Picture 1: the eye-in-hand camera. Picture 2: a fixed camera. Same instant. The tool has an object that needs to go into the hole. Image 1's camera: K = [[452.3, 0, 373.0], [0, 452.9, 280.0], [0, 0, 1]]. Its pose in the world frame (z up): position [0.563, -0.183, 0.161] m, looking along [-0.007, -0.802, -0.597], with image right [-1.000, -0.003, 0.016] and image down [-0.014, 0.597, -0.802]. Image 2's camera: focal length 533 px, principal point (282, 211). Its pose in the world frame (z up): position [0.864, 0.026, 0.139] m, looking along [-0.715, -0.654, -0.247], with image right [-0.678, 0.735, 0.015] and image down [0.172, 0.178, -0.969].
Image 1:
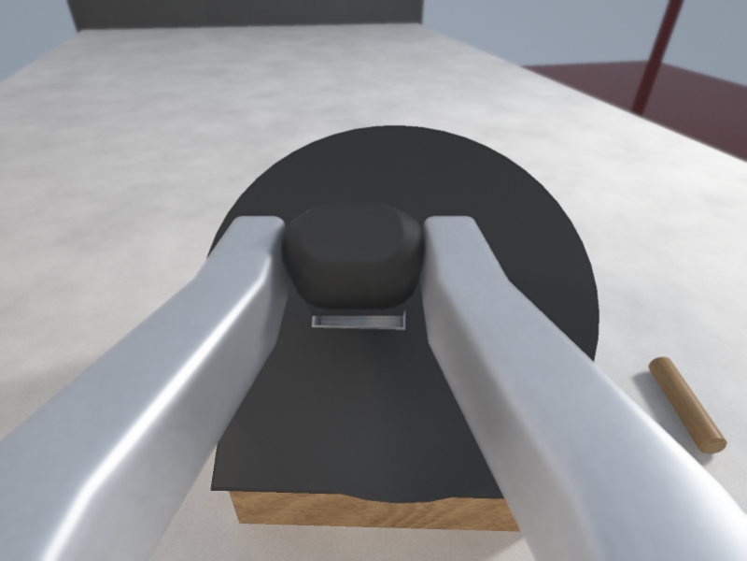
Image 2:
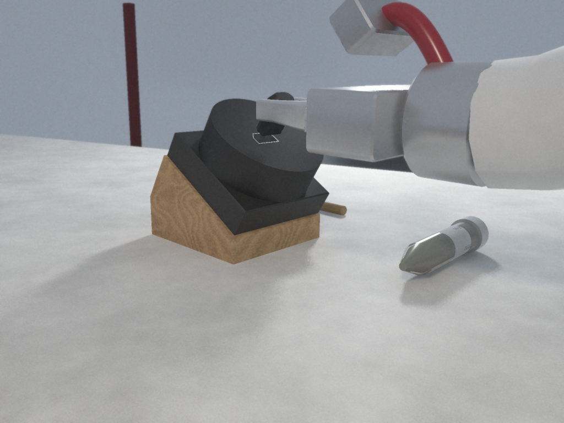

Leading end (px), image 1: (358, 293)
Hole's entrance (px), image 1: (359, 303)
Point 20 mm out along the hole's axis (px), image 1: (357, 270)
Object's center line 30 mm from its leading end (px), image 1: (352, 238)
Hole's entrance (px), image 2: (264, 137)
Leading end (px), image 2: (267, 130)
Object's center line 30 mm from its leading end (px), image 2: (283, 99)
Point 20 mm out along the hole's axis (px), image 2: (274, 116)
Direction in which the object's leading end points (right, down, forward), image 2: [-0.42, 0.70, 0.58]
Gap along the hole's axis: 6.5 mm
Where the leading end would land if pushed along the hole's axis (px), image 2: (264, 137)
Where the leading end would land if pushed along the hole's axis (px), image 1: (359, 302)
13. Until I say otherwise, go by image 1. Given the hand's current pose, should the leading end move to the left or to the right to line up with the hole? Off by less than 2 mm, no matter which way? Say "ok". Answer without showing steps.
ok
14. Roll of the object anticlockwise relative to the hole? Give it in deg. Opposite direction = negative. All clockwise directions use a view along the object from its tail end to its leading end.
1
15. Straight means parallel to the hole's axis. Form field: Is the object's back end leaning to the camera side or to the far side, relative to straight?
The back end leans 3° to the camera side.
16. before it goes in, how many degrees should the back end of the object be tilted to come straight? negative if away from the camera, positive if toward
-3°
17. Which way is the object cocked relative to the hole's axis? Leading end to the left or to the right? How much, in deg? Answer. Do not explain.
0 degrees
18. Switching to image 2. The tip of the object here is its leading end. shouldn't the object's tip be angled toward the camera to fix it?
yes
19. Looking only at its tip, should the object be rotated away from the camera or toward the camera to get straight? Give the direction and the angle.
Toward the camera, 2°
